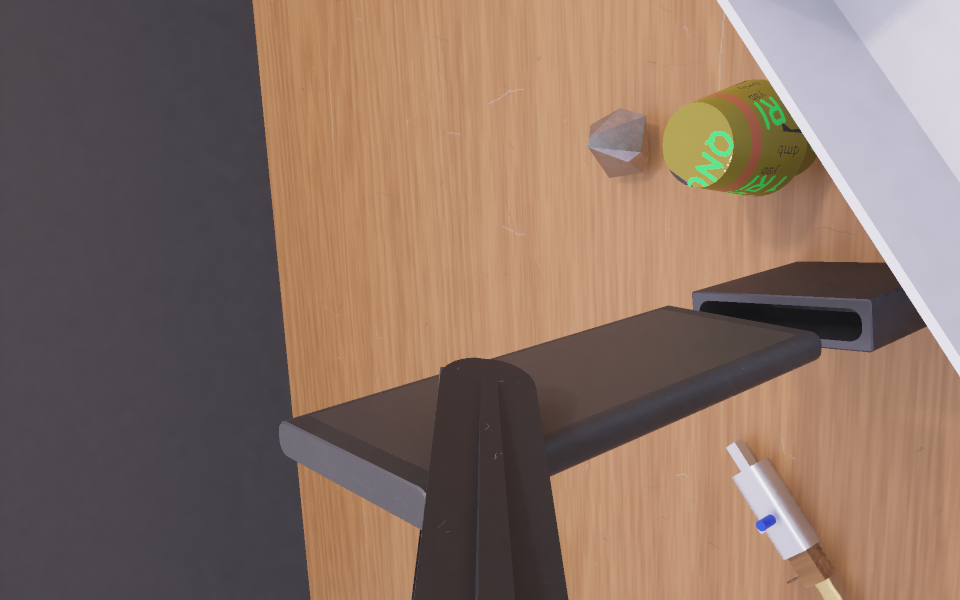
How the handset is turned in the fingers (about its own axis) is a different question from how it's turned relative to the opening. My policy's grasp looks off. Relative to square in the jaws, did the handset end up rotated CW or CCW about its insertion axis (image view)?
CCW

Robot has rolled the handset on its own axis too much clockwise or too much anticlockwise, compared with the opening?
clockwise
